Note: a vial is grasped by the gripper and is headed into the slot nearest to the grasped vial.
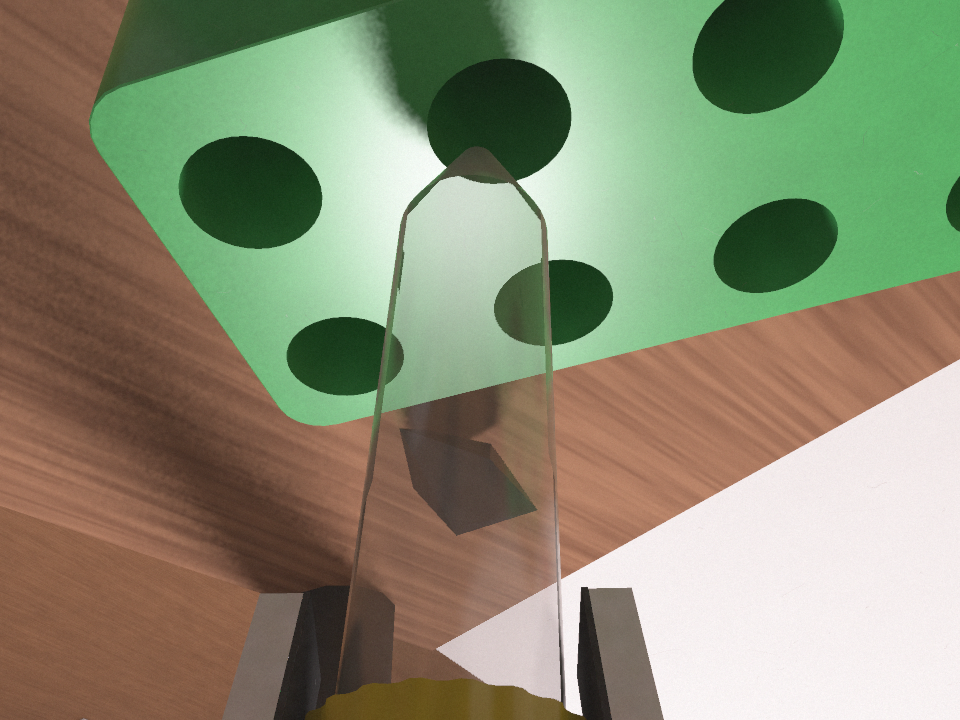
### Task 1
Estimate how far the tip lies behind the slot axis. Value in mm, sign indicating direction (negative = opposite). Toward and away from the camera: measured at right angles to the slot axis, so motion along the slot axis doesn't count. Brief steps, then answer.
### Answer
Tip at (477, 160), slot at (499, 124)
Gap along the axis ≈ 0.5 mm
Pushed straight in, it lands at (476, 159)
Its miss has a component of 29.9 px away from the viewer
Scale that way ≈ 4.86 px/mm
Offset = 29.9 / 4.86 = 6.2 mm
Answer: +6.2
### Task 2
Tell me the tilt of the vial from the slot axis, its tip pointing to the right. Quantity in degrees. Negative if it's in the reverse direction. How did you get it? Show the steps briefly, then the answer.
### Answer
Tip at (477, 160)
50 mm back along its center line: (467, 368)
If it were straight, that would be at (509, 374)
The difference has a component of 40.2 px to the left
At about 7.23 px/mm, that's 40.2 / 7.23 = 5.6 mm
Its tail end leans asin(5.6 / 50) = 6° that way, so its tip points to the right
Answer: +6
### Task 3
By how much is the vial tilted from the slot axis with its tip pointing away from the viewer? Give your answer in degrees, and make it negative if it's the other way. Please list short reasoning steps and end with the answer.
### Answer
If it were straight, the vial would be seen about 36° from end-on
It's seen about 34° from end-on
Its tail end leans 36 - 34 = 2° toward the viewer, so its tip points away from the viewer
Answer: +2
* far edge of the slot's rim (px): (508, 182)
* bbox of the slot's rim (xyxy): [427, 58, 571, 183]
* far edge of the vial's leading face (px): (479, 174)
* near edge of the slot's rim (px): (489, 59)
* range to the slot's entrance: 16.3 cm
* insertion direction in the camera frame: [-0.09, -0.74, 0.67]
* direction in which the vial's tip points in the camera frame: [0.03, -0.72, 0.69]
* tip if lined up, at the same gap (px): (499, 126)
